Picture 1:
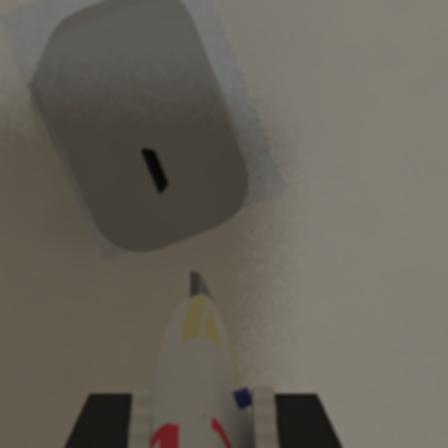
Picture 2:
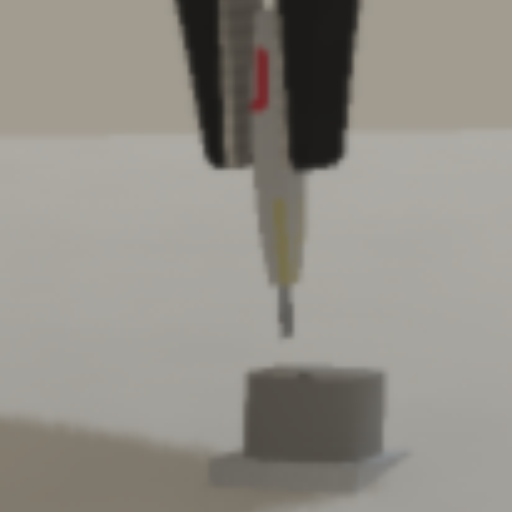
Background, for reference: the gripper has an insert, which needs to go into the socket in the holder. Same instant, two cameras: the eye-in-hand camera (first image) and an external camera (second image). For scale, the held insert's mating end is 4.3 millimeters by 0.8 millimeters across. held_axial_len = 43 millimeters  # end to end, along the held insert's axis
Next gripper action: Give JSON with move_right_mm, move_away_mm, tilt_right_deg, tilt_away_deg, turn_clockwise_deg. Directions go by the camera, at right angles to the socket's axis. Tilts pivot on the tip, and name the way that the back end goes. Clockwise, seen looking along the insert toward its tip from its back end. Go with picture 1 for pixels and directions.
{"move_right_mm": -4.0, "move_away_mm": -9.9, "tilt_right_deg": 2, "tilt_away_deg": -5, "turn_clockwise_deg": 2}
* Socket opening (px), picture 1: (155, 169)
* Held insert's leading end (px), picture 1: (203, 288)
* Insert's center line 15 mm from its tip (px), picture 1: (203, 368)
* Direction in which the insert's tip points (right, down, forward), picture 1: [0.00, -0.28, 0.96]
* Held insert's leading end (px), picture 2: (287, 337)
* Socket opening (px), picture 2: (305, 373)
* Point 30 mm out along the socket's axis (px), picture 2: (314, 149)
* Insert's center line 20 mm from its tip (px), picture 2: (280, 185)
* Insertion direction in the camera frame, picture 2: [-0.04, 0.99, 0.10]
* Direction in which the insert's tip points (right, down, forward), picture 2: [0.04, 0.99, 0.16]
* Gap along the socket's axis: 5.6 mm
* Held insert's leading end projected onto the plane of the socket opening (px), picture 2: (285, 379)
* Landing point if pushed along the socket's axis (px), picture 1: (201, 268)
